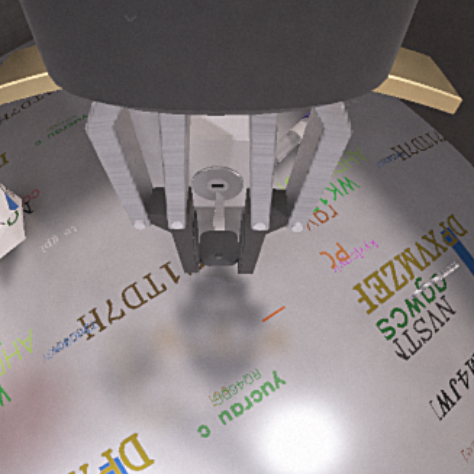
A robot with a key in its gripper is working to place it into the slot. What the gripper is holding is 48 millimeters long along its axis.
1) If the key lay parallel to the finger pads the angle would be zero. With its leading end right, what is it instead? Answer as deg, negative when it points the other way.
-2

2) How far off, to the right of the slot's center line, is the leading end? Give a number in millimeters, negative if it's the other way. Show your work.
Leading end at x=217, y=194, slot at x=217, y=185
Gap along the axis ≈ 4.1 mm
Pushed straight in, it lands at x=218, y=189
Its miss has a component of 0.5 px right
Scale that way ≈ 1.72 px/mm
Offset = 0.5 / 1.72 = 0.3 mm
So: 0.3

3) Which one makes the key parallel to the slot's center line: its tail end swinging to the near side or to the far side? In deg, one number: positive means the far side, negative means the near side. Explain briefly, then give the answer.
If it were straight, the key would be seen about 50° from end-on
It's seen about 48° from end-on
Its tail end leans 50 - 48 = 2° to the near side, so its leading end points to the far side
So: 2

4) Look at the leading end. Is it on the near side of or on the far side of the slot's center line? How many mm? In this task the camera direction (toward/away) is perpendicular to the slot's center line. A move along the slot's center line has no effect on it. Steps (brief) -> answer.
Leading end at x=217, y=194, slot at x=217, y=185
Gap along the axis ≈ 4.1 mm
Pushed straight in, it lands at x=218, y=189
Its miss has a component of 3.6 px to the far side
Scale that way ≈ 1.09 px/mm
Offset = 3.6 / 1.09 = 3.3 mm
So: Far side, 3.3 mm

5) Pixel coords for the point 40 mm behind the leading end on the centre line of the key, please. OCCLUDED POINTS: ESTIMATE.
x=219, y=251

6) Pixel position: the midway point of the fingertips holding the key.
x=218, y=261

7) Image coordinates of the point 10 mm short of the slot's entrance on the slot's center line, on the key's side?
x=217, y=198

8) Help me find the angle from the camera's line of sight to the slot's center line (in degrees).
49°

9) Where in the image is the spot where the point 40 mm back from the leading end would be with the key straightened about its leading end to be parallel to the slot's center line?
x=216, y=253

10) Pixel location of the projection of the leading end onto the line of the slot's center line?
x=217, y=190

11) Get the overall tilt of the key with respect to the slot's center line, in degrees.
3°
